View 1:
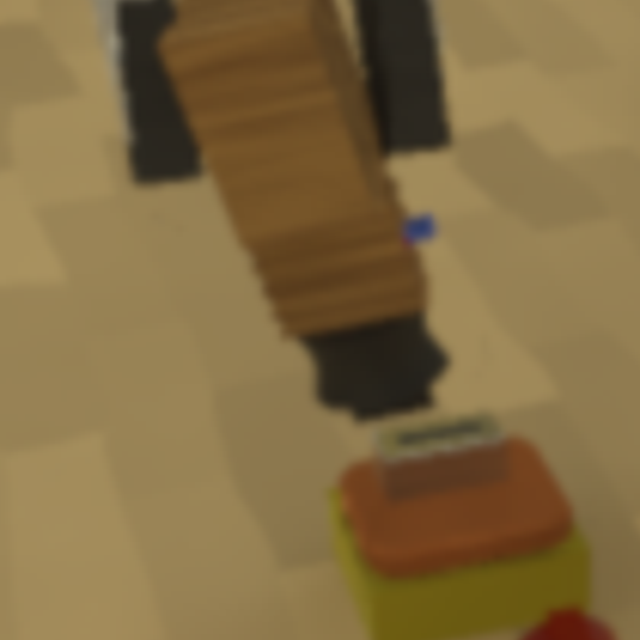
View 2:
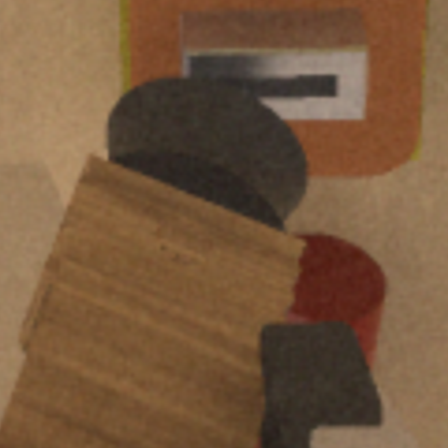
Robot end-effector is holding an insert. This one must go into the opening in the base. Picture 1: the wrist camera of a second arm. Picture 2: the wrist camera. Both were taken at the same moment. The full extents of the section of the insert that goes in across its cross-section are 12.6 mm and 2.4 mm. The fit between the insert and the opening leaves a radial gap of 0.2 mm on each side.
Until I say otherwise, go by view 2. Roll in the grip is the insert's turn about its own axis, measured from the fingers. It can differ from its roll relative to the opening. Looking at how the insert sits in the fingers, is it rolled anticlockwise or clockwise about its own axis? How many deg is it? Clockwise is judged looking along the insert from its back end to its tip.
clockwise, 18°
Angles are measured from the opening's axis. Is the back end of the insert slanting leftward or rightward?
It slants leftward.
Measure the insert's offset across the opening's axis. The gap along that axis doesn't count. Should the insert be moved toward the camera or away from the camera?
away from the camera
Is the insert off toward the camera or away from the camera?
toward the camera
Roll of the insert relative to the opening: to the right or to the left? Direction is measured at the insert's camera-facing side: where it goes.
right
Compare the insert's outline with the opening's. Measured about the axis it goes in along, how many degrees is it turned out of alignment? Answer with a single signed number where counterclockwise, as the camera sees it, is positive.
-18 degrees
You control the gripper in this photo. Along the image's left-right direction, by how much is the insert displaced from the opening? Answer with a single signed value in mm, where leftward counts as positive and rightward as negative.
+6.3 mm
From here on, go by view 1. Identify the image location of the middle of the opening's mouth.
[438, 433]
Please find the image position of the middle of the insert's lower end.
[395, 412]
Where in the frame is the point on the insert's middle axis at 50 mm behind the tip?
[284, 114]
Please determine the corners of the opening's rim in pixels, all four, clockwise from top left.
[394, 436], [477, 421], [482, 430], [399, 445]
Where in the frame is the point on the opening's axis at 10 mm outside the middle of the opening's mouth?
[434, 376]
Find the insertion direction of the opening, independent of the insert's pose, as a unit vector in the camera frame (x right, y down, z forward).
[-0.01, 0.83, 0.56]
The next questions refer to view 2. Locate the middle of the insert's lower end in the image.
[218, 114]
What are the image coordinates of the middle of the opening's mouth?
[276, 87]
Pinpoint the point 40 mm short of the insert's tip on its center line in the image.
[133, 392]
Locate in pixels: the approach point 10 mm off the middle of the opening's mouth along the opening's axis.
[283, 145]
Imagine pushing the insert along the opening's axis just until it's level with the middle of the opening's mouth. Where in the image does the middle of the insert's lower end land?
[216, 87]
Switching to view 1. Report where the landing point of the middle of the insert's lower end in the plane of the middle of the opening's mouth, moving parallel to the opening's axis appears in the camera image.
[398, 440]
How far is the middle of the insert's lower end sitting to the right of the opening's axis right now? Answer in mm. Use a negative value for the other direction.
-6.2
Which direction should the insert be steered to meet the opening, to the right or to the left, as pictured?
It should be steered to the right.
